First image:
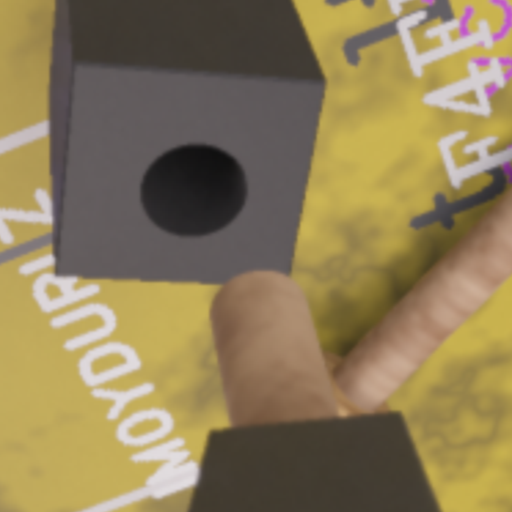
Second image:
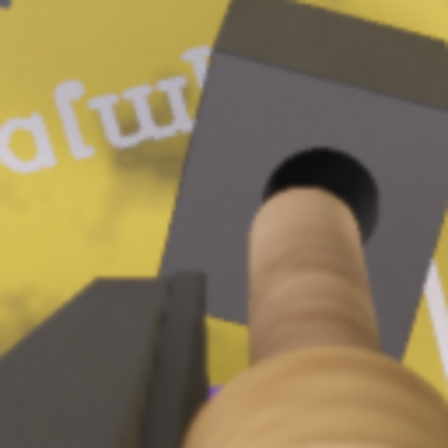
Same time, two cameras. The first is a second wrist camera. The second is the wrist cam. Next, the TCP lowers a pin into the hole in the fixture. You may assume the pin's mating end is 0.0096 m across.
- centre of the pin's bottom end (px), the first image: x=258, y=310
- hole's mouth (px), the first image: x=194, y=191
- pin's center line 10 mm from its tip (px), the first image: x=273, y=375
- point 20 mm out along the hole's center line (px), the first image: x=213, y=287
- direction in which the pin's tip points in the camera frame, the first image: [-0.16, -0.57, 0.80]
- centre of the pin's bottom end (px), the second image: x=304, y=241
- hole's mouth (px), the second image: x=321, y=205
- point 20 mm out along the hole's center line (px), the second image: x=319, y=259
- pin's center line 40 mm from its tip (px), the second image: x=319, y=400
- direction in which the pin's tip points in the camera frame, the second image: [-0.04, -0.31, 0.95]
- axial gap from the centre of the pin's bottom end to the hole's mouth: 27 mm
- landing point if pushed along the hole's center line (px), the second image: x=308, y=170
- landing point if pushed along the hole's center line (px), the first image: x=225, y=176

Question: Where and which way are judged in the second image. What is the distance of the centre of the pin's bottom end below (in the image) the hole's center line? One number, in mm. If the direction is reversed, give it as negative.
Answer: -4

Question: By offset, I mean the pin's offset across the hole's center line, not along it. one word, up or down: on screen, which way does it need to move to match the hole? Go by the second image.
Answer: down

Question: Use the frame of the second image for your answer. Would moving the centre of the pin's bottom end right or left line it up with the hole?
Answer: right

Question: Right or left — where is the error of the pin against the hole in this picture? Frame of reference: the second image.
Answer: Left

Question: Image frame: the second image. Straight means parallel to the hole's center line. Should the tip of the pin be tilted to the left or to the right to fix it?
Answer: The tip should be tilted to the right.

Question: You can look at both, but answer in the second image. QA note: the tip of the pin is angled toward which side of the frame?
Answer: Left

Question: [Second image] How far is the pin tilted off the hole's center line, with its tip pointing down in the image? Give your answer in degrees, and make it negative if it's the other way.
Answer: 0

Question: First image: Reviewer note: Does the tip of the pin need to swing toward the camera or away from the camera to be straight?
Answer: The tip needs to swing 2° away from the camera.

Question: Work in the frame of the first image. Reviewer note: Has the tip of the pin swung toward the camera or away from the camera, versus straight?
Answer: The tip has swung 2° toward the camera.
